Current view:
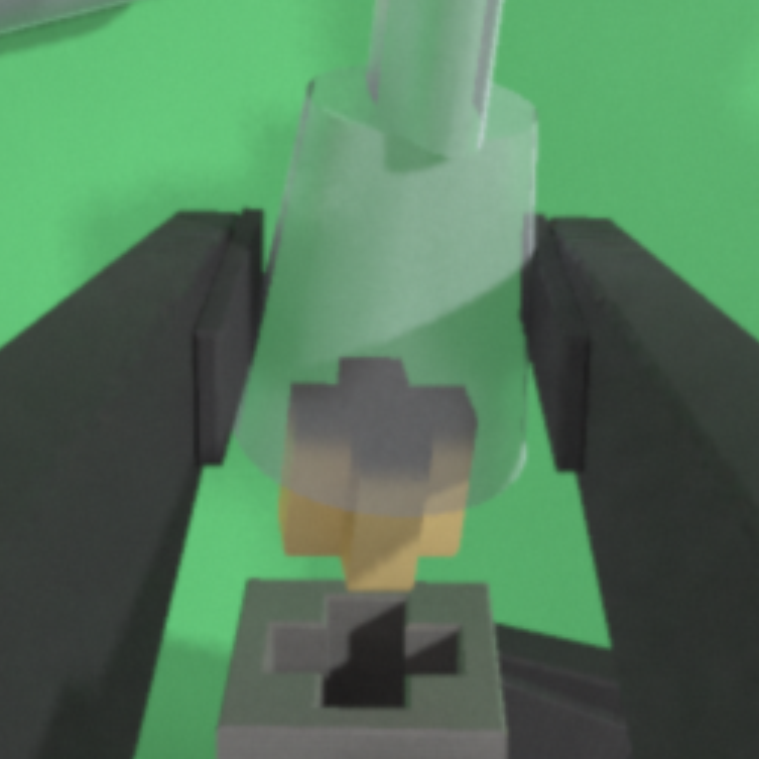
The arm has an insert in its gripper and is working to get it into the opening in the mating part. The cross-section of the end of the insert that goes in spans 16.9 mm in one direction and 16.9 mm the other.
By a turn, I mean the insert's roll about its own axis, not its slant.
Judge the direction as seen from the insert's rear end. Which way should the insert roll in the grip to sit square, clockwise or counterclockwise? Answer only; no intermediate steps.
Clockwise

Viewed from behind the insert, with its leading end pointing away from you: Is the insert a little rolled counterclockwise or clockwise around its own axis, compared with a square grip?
Counterclockwise

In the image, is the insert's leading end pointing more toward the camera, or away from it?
Away
